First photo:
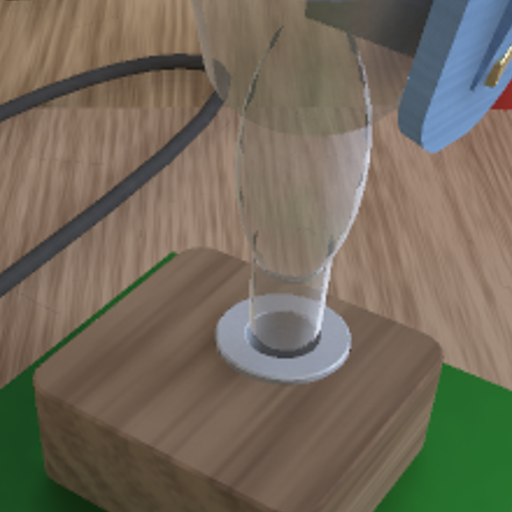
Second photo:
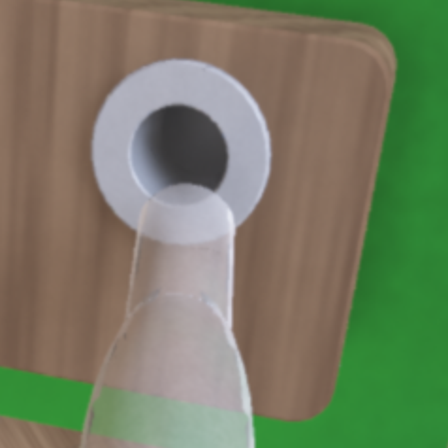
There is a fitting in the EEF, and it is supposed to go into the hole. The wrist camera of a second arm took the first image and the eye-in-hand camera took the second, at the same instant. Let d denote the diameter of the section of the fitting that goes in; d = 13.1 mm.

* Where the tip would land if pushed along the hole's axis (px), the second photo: (199, 207)
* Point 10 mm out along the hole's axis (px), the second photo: (162, 171)
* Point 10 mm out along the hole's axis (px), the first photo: (286, 291)
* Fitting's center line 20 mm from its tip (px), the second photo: (178, 316)
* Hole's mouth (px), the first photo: (282, 333)
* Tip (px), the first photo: (285, 320)
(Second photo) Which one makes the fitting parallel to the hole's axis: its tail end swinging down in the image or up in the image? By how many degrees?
20° up
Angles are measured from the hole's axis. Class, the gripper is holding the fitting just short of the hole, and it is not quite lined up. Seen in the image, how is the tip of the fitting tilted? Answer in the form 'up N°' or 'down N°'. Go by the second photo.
up 20°
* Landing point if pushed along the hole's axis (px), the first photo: (281, 359)
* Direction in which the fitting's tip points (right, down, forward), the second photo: [0.06, -0.71, 0.70]
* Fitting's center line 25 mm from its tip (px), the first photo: (293, 241)
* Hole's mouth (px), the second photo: (178, 156)
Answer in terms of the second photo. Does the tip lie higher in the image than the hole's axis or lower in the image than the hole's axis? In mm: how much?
7.1 mm lower
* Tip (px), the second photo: (186, 223)
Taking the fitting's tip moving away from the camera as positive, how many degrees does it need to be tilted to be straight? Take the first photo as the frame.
-21°
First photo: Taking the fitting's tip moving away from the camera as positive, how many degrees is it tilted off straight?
21°
